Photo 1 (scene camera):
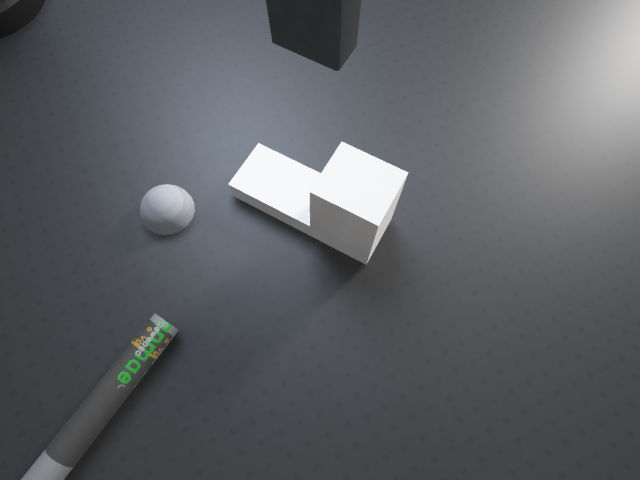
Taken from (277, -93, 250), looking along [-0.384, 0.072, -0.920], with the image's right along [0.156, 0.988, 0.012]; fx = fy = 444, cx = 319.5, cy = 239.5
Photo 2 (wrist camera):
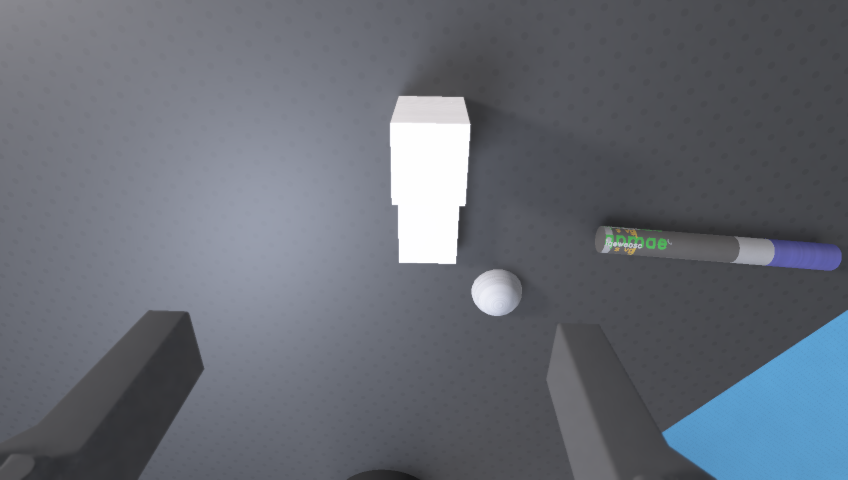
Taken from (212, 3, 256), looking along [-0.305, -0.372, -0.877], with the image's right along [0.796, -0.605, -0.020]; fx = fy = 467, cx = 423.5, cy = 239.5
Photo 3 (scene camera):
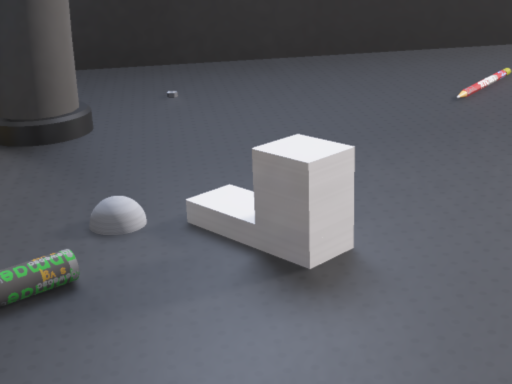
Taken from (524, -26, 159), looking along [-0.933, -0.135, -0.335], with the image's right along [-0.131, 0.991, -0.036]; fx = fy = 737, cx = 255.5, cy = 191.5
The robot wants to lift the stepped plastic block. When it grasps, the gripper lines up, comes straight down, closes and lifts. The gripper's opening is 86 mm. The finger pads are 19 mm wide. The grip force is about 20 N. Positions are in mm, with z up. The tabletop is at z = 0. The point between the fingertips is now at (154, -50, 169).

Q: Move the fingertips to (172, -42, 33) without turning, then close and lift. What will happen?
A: It's held firmly, and lifts cleanly.
